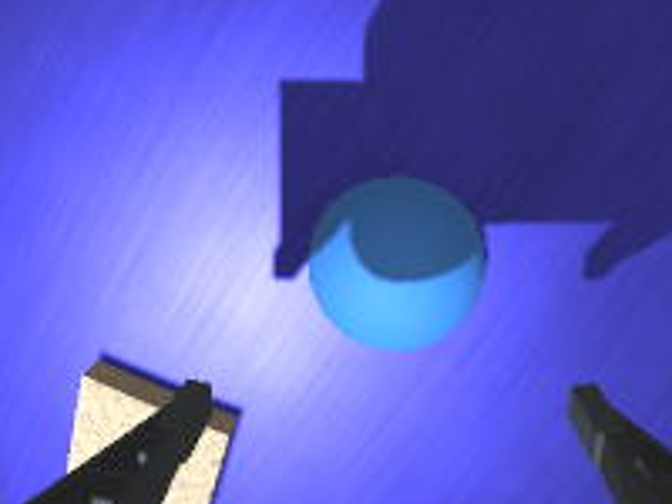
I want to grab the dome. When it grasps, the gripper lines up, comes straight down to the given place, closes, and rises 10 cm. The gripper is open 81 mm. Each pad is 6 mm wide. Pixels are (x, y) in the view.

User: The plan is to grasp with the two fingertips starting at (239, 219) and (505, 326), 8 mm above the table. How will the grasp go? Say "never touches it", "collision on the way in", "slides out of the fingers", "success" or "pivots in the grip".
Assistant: success
